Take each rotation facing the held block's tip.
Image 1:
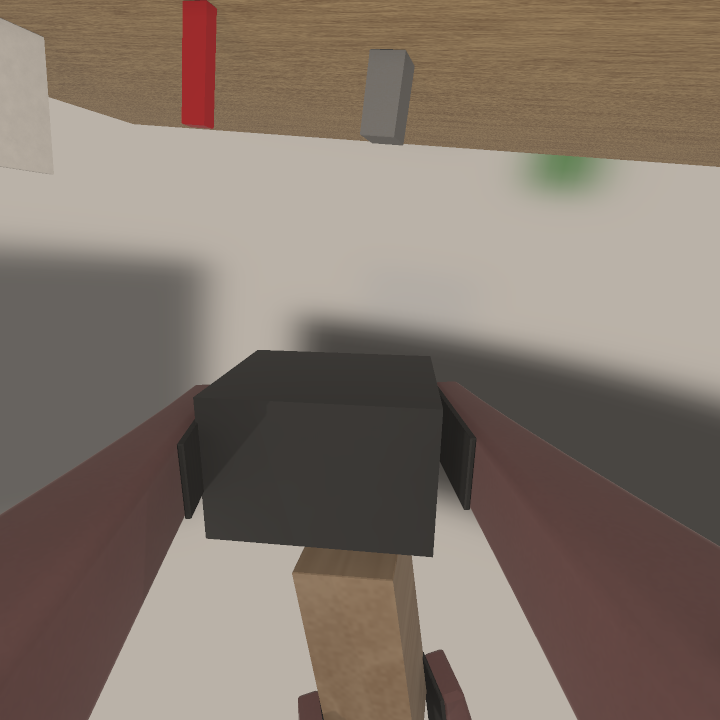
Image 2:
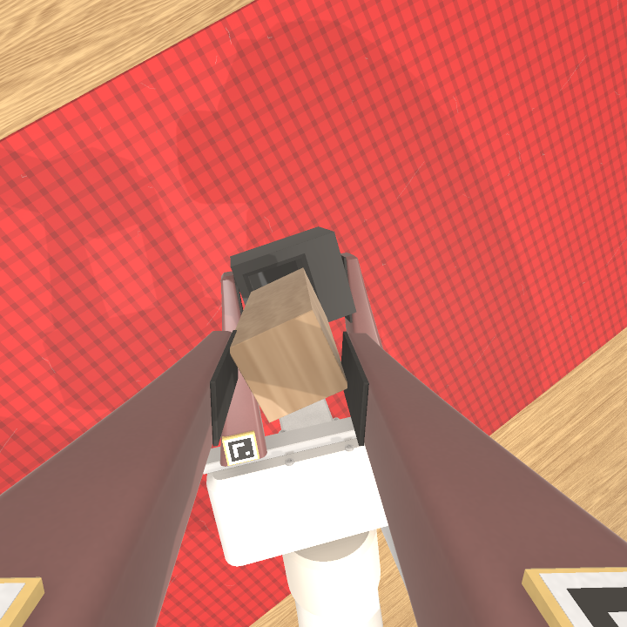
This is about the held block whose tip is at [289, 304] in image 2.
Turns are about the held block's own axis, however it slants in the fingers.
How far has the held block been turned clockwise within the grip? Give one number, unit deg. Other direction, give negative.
27
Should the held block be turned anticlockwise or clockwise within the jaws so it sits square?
anticlockwise
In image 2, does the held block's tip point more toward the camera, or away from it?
away
